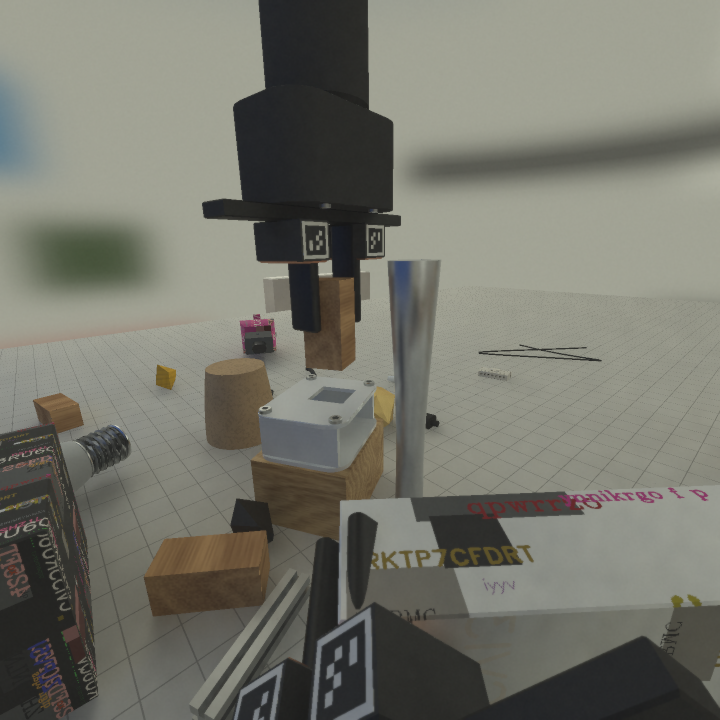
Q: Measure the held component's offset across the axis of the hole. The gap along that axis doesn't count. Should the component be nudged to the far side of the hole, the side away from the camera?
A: Yes

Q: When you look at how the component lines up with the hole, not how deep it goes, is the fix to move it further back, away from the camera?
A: Yes
